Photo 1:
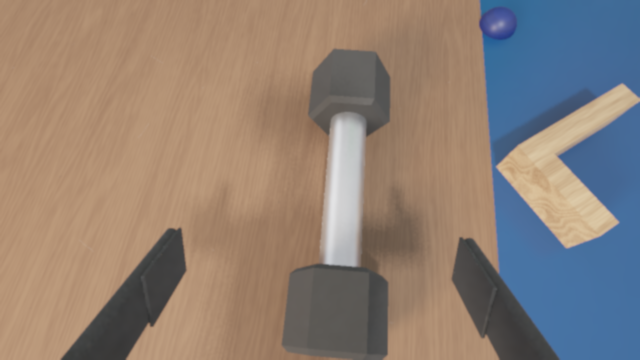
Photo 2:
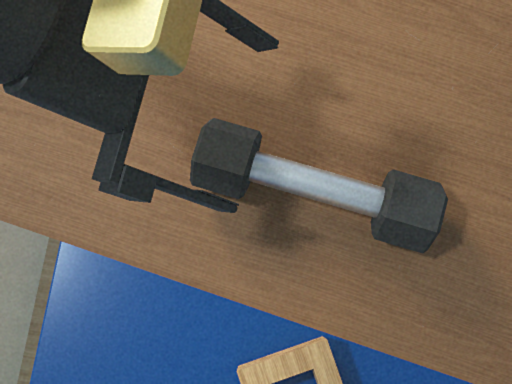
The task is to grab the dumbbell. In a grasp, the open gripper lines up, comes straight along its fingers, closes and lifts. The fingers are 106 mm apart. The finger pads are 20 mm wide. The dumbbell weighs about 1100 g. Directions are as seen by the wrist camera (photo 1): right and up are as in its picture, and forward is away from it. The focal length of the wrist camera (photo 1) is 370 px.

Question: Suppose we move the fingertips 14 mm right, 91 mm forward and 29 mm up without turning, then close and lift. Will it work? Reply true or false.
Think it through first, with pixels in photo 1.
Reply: Open fingertips: (258, 177) and (424, 183)
Their height above the table: 21 mm
Way in: clear.
The fingers overlap it by 31 mm from their tips.
Width at the pads: 24 mm
Once gripped, the pads press on it head-on.
Weight: about 1100 g
Center of mass: (344, 190)
The pads can hold that.
Answer: true

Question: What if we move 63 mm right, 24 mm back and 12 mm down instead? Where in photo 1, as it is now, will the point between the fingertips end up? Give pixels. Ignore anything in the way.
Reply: (511, 306)

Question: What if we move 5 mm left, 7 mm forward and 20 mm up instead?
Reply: (306, 201)

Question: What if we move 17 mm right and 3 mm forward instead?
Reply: (363, 252)

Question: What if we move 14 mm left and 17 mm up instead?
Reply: (285, 211)
